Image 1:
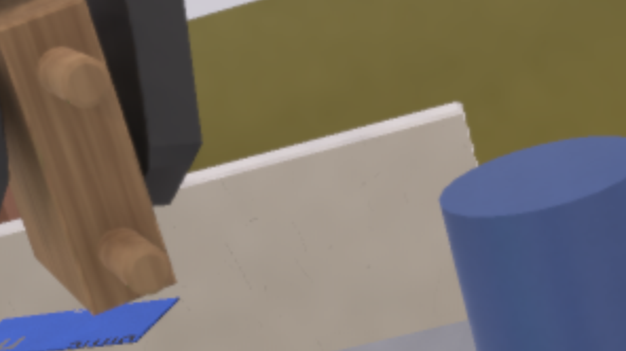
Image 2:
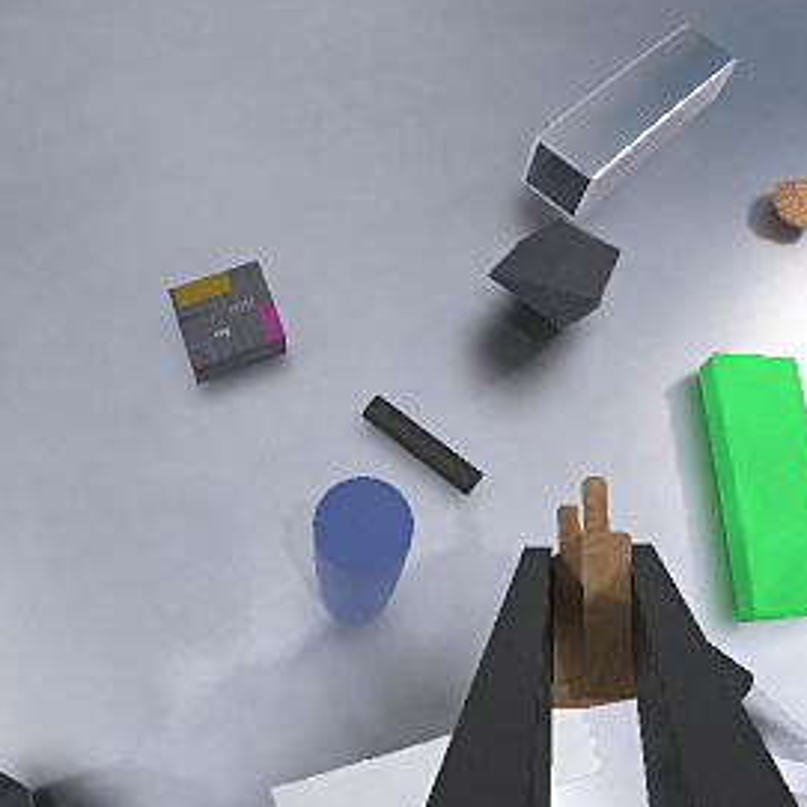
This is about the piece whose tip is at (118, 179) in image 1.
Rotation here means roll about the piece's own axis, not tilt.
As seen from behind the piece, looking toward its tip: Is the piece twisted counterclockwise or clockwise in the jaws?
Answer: clockwise
